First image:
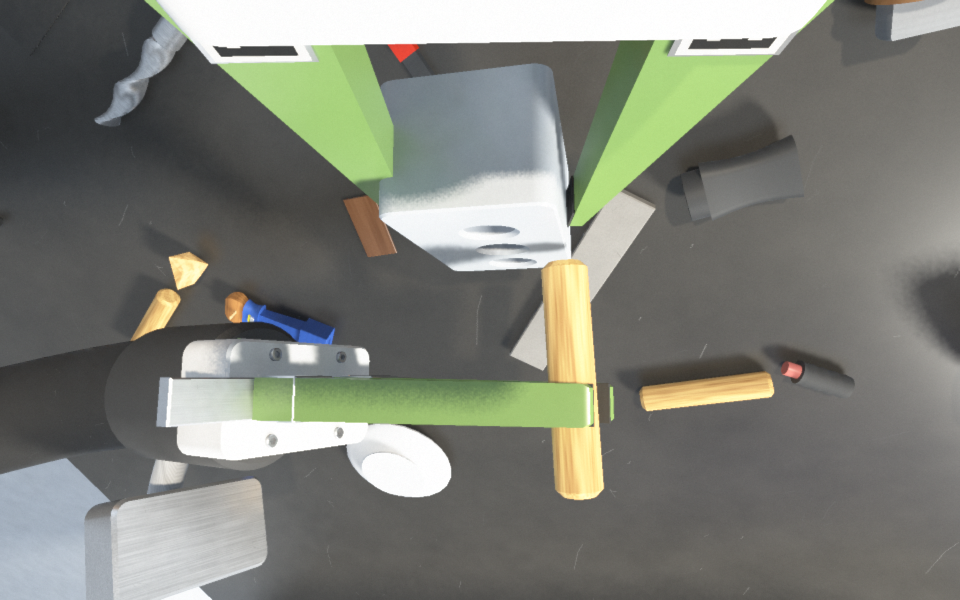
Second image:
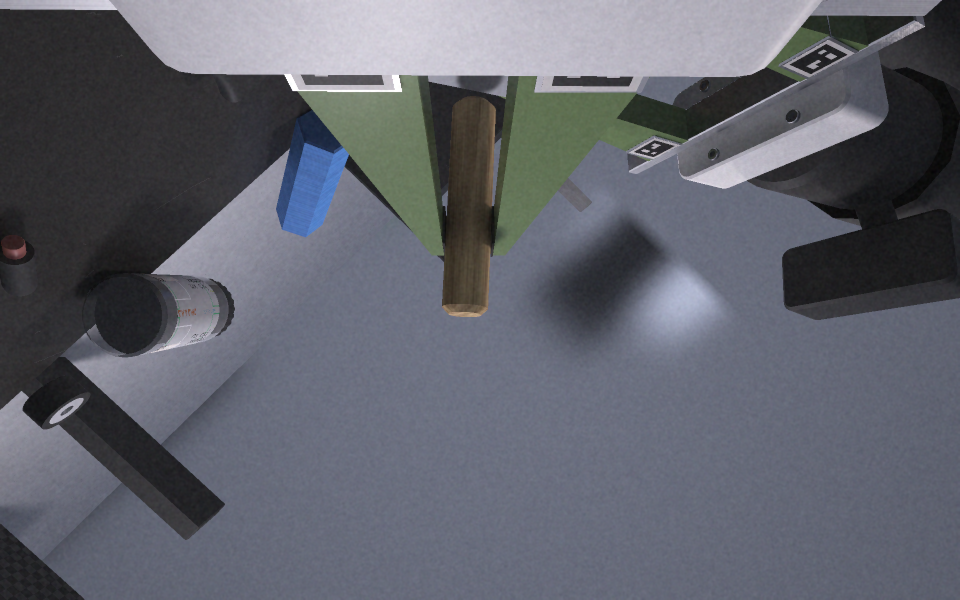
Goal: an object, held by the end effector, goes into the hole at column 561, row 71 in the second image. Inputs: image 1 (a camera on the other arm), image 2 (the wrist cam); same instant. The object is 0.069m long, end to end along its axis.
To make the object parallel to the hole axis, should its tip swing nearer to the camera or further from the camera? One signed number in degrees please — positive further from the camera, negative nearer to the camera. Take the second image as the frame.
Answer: +1.3
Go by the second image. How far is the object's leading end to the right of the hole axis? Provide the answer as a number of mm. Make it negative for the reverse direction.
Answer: -27.3
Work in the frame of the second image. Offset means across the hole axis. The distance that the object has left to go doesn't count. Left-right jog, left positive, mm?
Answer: -27.3 mm
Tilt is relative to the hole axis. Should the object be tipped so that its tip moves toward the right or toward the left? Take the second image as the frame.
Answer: Its tip should move toward the left.
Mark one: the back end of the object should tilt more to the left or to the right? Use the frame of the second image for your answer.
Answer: right
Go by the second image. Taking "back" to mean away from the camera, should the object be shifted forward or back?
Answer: forward
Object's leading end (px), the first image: [563, 262]
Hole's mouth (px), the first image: [489, 233]
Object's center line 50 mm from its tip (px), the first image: [575, 430]
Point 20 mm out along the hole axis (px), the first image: [490, 305]
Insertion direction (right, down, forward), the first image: [-0.01, -0.99, 0.13]
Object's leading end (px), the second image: [474, 104]
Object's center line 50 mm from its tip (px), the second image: [467, 254]
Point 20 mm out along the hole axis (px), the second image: [562, 131]
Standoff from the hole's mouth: 5.0 mm
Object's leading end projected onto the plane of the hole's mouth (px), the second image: [474, 90]
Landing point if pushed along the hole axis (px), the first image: [563, 246]
